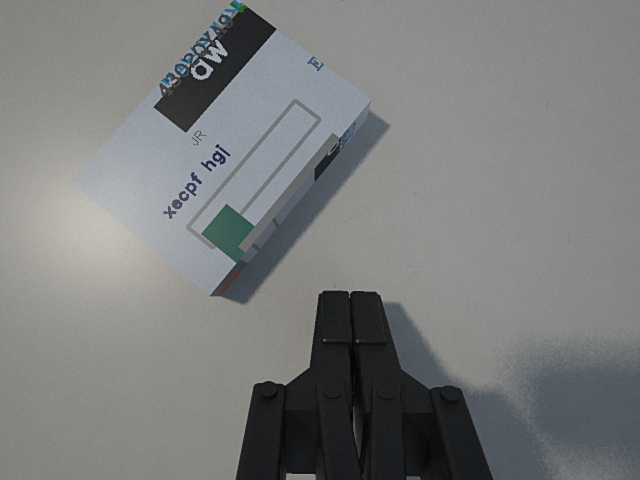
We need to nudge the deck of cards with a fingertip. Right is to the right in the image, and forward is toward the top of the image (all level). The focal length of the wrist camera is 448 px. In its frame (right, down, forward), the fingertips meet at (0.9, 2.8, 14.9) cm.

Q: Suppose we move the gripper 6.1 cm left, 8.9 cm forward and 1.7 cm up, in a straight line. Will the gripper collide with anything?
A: Yes

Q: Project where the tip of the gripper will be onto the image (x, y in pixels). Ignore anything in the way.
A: (159, 43)

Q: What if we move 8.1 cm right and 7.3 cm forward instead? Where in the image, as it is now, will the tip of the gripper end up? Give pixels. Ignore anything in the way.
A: (575, 115)
